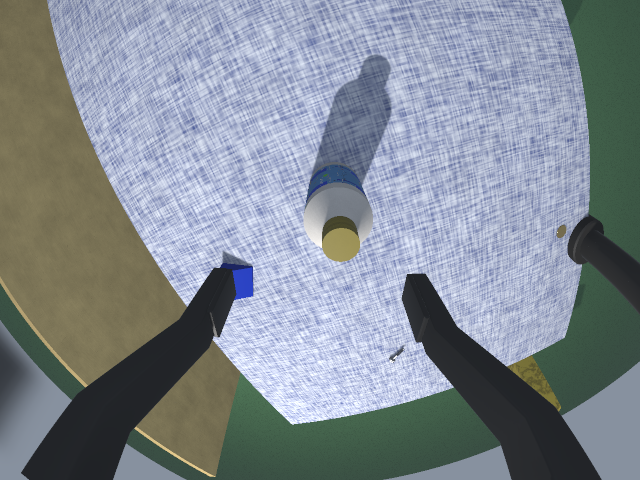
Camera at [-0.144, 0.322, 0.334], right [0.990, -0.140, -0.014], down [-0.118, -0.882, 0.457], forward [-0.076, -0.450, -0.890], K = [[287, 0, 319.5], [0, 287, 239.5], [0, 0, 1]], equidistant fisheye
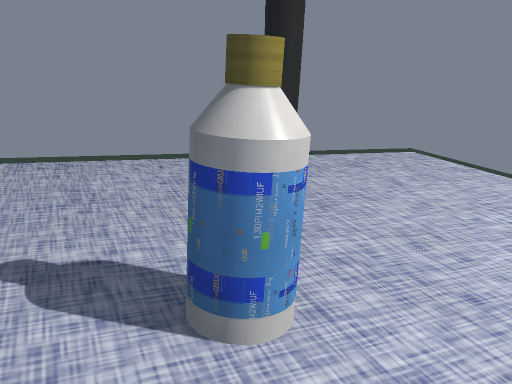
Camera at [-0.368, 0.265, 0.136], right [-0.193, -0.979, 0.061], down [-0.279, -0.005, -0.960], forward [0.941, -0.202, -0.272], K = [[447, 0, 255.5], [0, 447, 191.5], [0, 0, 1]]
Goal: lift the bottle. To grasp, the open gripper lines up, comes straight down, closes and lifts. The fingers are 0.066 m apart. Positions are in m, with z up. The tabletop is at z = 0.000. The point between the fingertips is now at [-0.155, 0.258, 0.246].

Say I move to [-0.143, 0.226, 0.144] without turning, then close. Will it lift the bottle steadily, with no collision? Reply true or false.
true
